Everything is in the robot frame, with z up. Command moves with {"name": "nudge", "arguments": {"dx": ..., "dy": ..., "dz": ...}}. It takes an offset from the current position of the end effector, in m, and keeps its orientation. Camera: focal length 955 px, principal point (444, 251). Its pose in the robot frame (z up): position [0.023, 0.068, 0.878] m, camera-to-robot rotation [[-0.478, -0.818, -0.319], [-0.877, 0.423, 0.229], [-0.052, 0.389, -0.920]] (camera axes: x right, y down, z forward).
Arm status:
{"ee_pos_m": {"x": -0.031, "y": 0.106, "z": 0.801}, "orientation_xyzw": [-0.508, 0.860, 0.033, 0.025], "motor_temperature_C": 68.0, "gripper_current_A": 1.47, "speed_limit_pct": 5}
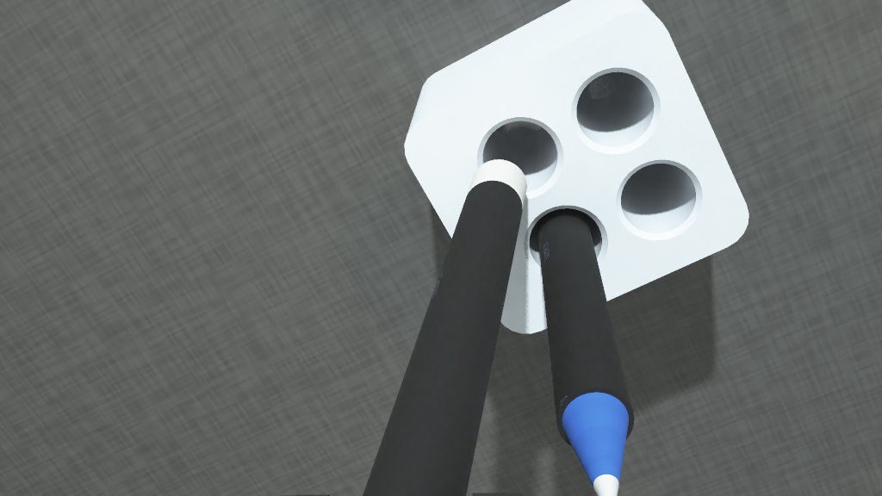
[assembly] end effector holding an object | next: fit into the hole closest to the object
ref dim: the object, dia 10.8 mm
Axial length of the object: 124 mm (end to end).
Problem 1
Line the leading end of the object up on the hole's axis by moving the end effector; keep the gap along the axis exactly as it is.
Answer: {"name": "nudge", "arguments": {"dx": 0.002, "dy": -0.006, "dz": 0.000}}
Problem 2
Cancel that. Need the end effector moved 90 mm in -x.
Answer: {"name": "nudge", "arguments": {"dx": -0.090, "dy": 0.000, "dz": 0.000}}
